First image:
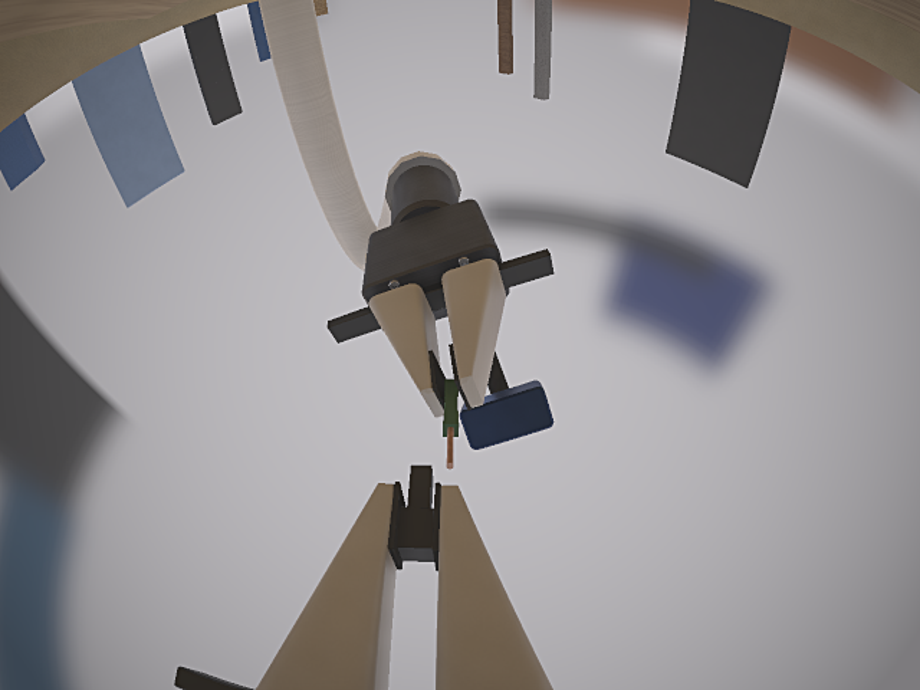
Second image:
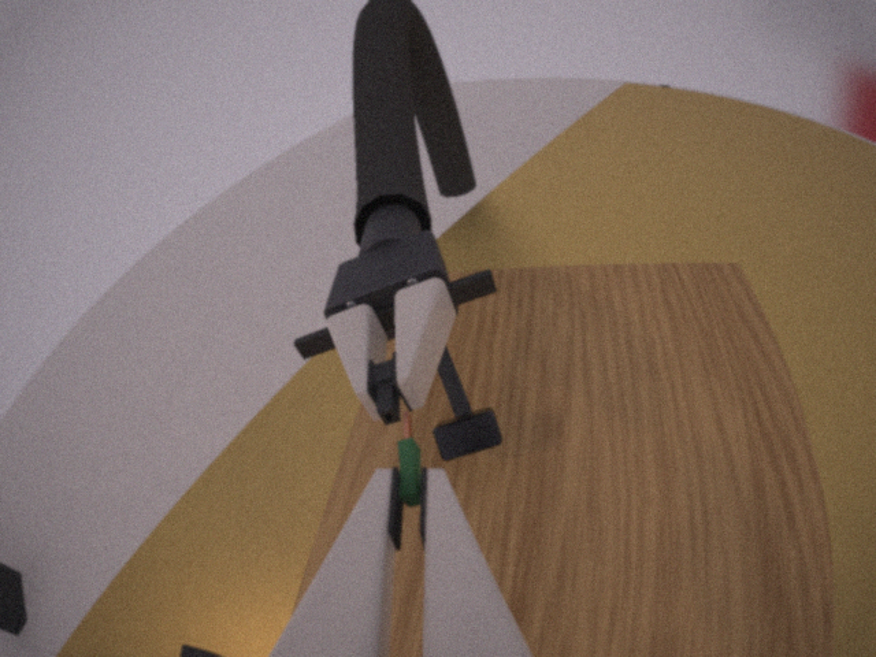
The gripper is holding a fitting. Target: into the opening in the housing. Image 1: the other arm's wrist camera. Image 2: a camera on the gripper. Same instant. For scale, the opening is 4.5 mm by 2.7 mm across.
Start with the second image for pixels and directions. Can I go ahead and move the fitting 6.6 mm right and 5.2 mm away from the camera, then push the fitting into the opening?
Not yet. That move goes the wrong way. Turn the fitting 2° clockwise, as seen from its tail end. Move the fitting 6.6 mm left and 5.2 mm away from the camera. Then slide it straight in.

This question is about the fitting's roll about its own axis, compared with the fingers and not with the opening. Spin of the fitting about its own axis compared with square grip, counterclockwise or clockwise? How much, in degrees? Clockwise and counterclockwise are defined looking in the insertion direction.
Unclear from this view: somewhere between 10° clockwise and 29° counterclockwise. A closer look or another angle would help.
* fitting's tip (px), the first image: [449, 465]
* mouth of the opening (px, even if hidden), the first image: [422, 471]
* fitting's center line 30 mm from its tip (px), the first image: [451, 395]
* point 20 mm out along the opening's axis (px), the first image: [426, 420]
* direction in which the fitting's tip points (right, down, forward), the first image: [0.00, 0.63, -0.77]
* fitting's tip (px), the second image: [407, 414]
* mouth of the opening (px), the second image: [388, 417]
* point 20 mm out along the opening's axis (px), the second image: [389, 461]
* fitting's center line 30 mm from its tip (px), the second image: [411, 486]
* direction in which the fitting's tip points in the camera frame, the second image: [-0.10, -0.54, 0.83]
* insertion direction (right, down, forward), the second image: [-0.10, -0.54, 0.83]
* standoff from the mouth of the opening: 3.6 mm
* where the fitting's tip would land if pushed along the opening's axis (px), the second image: [406, 407]
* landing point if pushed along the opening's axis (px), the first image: [449, 475]
